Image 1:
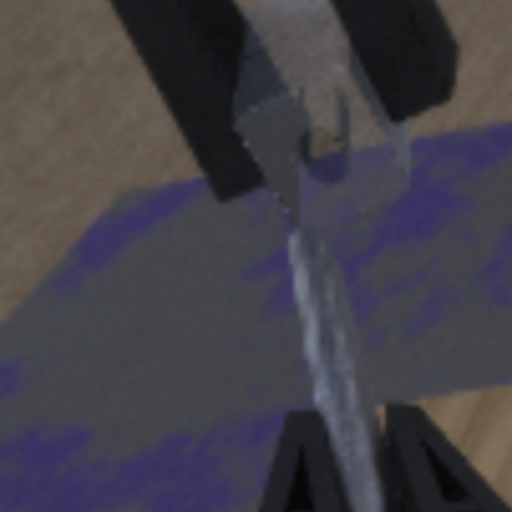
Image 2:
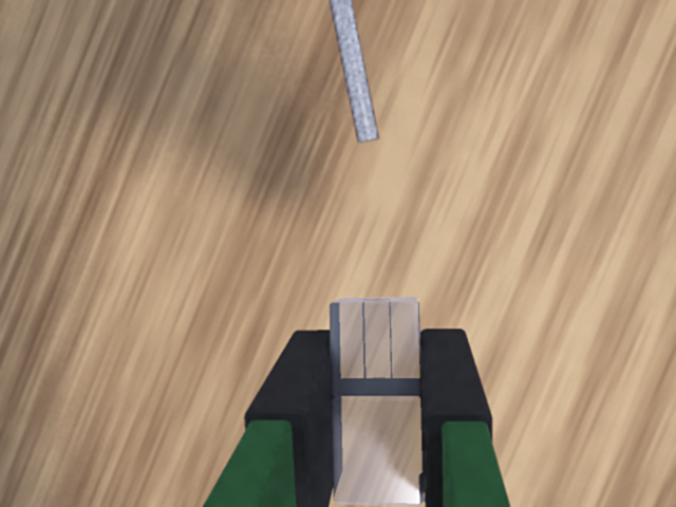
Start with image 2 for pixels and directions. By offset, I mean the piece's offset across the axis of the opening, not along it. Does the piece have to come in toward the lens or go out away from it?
out
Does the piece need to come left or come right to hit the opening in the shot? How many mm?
Right, 1 mm
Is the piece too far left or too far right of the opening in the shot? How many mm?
Left, 1 mm
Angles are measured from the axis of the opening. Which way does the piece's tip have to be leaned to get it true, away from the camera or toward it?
Toward
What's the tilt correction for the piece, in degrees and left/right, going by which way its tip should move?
10° left
